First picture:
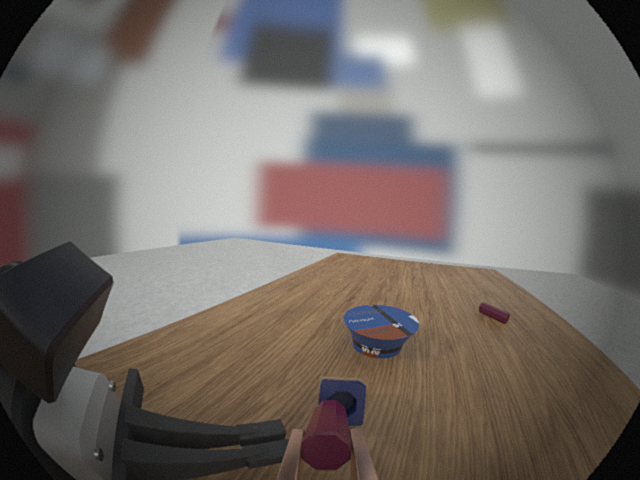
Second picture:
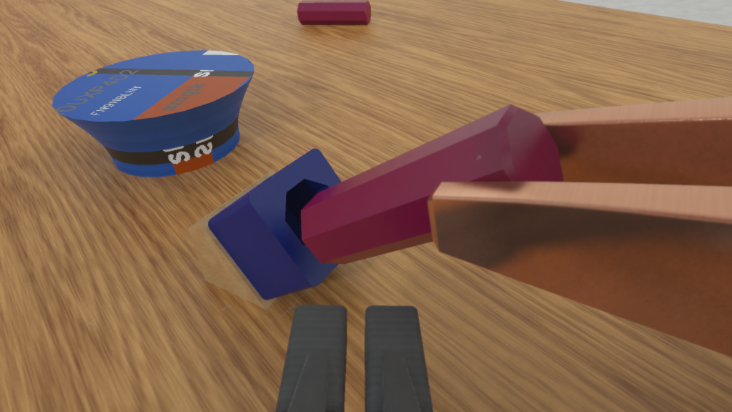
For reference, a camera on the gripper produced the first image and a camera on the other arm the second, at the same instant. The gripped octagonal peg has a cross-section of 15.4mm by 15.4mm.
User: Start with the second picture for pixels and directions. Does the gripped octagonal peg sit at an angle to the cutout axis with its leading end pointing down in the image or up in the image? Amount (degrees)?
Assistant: Up, 2°
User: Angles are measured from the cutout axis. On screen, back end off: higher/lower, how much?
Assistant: Lower, 2°
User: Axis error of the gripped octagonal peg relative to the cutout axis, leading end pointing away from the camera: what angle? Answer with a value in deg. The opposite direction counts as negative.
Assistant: +1
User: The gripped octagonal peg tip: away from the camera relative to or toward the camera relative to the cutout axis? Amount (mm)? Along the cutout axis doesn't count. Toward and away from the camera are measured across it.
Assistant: Toward, 5.3 mm
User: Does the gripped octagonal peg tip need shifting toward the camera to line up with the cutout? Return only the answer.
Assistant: No
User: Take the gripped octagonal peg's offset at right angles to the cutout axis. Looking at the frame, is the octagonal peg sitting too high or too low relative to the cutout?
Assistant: Too low
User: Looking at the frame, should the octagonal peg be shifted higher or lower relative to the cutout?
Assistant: Higher
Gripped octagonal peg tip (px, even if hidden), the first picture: [329, 413]
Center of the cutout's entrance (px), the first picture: [341, 405]
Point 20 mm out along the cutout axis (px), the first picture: [344, 413]
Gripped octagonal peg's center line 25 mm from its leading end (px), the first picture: [328, 427]
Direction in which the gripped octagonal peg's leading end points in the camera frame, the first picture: [0.07, 0.48, 0.88]
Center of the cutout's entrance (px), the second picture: [315, 213]
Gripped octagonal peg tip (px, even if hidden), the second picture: [328, 229]
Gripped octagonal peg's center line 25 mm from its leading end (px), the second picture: [408, 201]
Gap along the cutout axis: 8.5 mm
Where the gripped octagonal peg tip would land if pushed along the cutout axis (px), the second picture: [307, 238]
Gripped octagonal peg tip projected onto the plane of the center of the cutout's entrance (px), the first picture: [329, 409]
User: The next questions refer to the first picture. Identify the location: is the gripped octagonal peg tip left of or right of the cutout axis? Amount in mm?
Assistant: Left, 6.5 mm
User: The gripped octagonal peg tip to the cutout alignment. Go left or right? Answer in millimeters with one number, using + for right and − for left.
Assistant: +6.5
